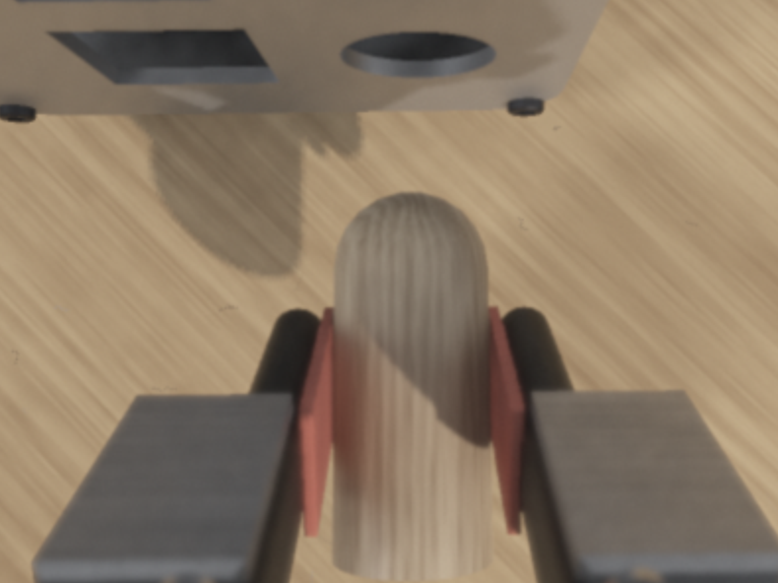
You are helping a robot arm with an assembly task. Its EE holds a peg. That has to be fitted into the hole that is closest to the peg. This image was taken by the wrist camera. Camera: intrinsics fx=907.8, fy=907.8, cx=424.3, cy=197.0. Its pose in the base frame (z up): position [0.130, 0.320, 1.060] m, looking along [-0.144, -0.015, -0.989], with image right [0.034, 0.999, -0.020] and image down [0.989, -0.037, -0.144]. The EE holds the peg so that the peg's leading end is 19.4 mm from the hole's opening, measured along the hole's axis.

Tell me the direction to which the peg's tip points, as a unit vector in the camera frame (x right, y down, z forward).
[-0.01, -0.99, 0.14]

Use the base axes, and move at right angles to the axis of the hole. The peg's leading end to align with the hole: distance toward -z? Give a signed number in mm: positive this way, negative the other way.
-5

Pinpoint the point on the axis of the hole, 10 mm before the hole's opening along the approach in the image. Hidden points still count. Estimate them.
(418, 124)

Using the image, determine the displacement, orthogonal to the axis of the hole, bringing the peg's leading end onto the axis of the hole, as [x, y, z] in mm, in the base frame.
[0.0, 1.4, 4.6]

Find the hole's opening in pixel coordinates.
(418, 56)

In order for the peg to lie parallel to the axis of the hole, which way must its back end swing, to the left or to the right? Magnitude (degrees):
0 deg

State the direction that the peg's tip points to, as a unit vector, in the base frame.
[-1.00, 0.03, 0.00]

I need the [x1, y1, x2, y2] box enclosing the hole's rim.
[340, 31, 496, 77]

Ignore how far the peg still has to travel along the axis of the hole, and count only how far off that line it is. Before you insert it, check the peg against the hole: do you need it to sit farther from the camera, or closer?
Closer

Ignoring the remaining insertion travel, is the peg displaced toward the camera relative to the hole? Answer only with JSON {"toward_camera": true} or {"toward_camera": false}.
{"toward_camera": false}

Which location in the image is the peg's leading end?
(410, 194)

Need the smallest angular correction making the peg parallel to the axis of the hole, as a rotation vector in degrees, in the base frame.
[0, 0, 0]

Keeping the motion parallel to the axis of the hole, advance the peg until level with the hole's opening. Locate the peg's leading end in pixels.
(409, 65)

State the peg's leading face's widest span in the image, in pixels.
30 px

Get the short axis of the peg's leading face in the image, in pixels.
4 px

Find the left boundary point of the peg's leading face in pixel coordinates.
(395, 194)

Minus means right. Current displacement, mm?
1 mm

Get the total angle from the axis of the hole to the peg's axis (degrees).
0 deg

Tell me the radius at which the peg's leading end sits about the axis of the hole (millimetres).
5 mm
